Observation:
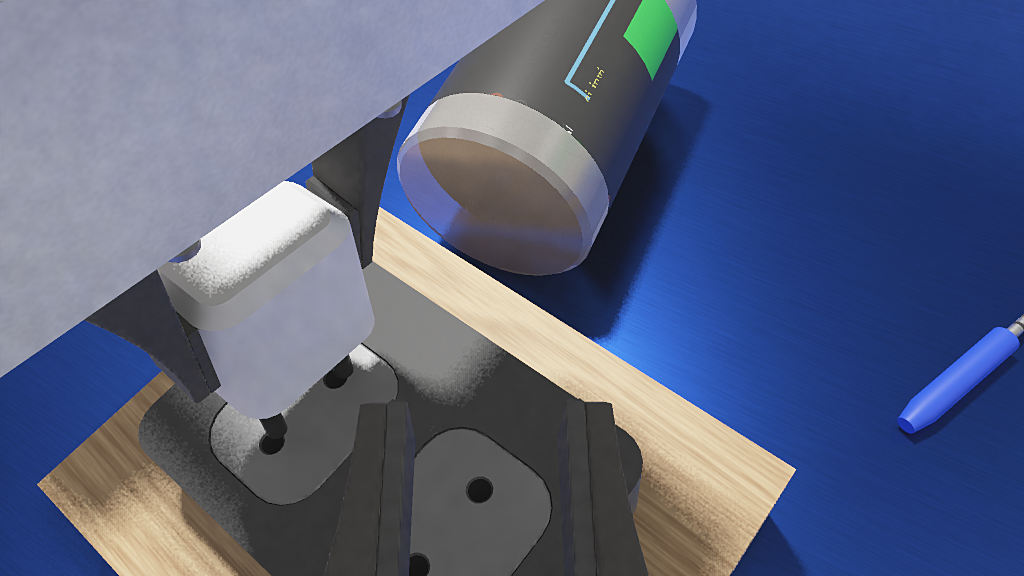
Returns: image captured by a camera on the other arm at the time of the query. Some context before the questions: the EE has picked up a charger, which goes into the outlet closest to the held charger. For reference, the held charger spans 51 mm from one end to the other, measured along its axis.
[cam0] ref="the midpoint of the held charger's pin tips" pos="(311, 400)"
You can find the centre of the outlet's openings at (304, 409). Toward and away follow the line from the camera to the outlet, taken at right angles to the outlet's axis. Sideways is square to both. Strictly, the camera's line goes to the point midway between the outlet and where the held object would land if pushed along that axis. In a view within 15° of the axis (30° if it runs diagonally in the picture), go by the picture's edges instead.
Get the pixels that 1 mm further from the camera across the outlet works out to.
3.9
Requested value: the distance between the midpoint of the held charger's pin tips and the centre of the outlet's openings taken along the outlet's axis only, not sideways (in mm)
2 mm
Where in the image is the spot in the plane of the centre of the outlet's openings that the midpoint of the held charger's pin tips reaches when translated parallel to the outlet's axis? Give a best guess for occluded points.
(314, 403)
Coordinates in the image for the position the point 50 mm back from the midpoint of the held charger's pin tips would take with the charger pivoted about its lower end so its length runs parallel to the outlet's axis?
(218, 270)
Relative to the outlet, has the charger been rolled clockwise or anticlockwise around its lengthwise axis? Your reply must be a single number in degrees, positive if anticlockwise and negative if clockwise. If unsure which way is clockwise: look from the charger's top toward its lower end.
0
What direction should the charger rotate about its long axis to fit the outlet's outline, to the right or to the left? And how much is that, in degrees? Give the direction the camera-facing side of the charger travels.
0°
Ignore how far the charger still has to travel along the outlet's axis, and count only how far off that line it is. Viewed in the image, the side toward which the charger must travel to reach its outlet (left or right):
Left
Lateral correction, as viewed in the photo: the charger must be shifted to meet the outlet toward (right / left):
Left
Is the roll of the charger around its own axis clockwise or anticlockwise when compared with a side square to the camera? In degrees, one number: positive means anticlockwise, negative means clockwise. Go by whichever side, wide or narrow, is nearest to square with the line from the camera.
+23
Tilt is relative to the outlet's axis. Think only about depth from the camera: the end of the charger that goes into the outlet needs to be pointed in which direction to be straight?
Away from the camera
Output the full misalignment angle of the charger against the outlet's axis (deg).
8°
